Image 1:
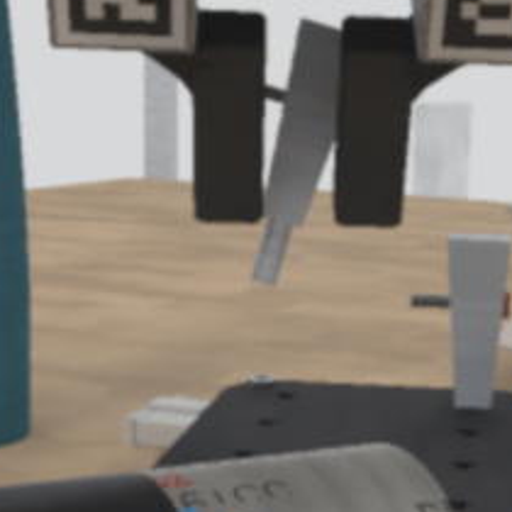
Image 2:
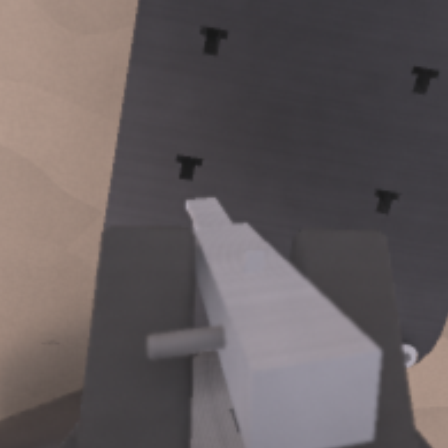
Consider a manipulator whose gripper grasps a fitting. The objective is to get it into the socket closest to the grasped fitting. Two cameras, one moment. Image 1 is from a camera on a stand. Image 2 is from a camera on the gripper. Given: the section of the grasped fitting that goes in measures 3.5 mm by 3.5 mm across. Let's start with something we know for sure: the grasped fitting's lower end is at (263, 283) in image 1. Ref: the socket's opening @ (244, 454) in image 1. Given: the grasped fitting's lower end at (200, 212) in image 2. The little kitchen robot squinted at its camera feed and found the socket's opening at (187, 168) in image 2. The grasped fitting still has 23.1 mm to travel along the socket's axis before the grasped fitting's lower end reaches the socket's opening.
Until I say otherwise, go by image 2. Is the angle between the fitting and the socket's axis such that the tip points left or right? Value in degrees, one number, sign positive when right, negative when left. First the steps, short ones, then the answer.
Tip at (200, 212)
30 mm back along its center line: (288, 361)
If it were straight, that would be at (191, 392)
The difference has a component of 94.2 px right
At about 12.32 px/mm, that's 94.2 / 12.32 = 7.6 mm
Its tail end leans asin(7.6 / 30) = 15° that way, so its tip points left
Final answer: -15

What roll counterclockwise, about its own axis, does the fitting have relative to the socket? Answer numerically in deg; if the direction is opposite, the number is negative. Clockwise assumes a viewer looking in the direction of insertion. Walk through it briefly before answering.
Across its tip, its midline runs from (185, 213) to (214, 210)
Matched to the socket, that would run from (185, 211) to (214, 212)
So it's rolled about 10° counterclockwise
Final answer: 10

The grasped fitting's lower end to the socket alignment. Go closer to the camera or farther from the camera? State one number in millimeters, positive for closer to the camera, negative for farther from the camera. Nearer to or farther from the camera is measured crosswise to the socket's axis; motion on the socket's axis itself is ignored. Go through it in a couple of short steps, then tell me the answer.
Image 2: tip at (200, 212), socket at (187, 168)
Image 1: tip at (263, 283), socket at (244, 454)
Let g be the gap along the axis, d the offset away from image 2's camera, and s the offset to the right in image 2
s ≈ 2.0 mm
In image 2 it looks 5.0 mm out along the axis: 0.43 g + 0.9 d - 0.02 s = 5.0
In image 1 it looks 23.7 mm out along the axis: 0.97 g - 0.25 d - 0.01 s = 23.7
Solving: g = 23.1 mm, d = -5.4 mm
Final answer: -5.4

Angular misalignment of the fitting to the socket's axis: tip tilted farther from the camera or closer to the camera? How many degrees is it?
5° farther

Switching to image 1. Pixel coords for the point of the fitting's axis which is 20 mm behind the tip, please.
(303, 143)

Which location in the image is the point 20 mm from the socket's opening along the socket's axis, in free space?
(246, 311)

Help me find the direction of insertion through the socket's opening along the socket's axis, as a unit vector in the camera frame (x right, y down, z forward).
[-0.03, 0.98, 0.20]

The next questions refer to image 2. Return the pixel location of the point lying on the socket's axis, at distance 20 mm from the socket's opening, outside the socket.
(181, 238)

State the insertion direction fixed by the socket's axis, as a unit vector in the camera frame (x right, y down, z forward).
[-0.01, -0.38, 0.92]

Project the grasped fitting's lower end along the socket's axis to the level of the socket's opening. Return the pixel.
(203, 134)

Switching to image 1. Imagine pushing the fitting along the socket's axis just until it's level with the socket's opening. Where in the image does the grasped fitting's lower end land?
(260, 445)

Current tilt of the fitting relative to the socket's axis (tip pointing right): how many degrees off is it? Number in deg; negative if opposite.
-15

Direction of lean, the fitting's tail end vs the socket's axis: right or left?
Right
